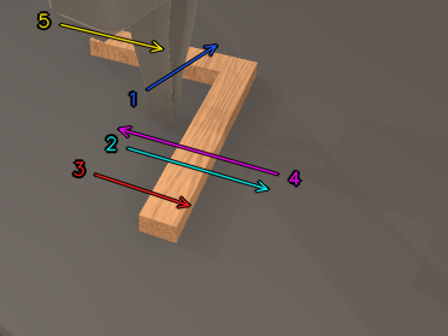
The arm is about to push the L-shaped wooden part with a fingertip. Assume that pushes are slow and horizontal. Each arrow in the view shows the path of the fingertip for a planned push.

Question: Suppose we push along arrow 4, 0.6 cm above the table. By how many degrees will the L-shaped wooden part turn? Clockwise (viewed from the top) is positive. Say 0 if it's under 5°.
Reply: 38

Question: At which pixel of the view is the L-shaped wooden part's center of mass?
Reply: [186, 100]

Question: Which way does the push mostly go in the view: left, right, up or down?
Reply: left

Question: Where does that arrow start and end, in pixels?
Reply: From [277, 174] to [119, 129]
